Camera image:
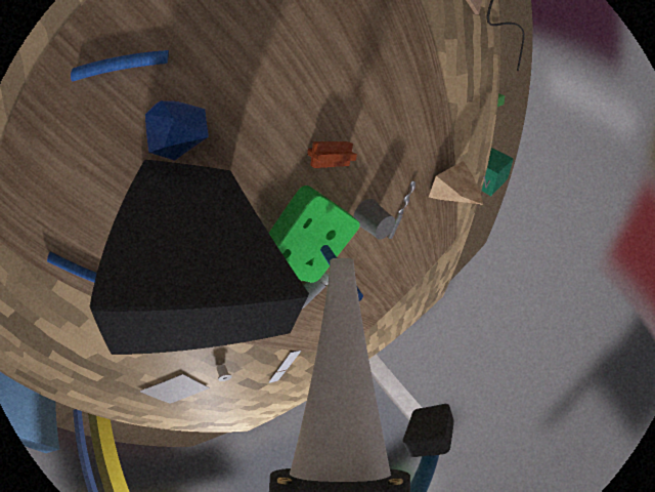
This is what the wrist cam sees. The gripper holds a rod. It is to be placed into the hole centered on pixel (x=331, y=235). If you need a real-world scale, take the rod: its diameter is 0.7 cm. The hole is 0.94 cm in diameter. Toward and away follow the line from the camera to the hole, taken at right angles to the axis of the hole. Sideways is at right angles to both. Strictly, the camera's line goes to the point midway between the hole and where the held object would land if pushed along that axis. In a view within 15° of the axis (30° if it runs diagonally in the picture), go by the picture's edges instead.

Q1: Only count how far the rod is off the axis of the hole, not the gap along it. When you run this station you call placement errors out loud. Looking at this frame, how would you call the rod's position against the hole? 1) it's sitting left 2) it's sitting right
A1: 1

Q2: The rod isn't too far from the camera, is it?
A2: No, it isn't.

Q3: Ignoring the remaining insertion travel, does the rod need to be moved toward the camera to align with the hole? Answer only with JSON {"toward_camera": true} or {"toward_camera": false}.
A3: {"toward_camera": false}

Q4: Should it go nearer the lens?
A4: No

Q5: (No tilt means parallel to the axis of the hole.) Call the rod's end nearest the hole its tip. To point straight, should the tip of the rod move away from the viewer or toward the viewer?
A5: toward

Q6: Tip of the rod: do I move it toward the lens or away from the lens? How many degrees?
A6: Toward the lens, 15°
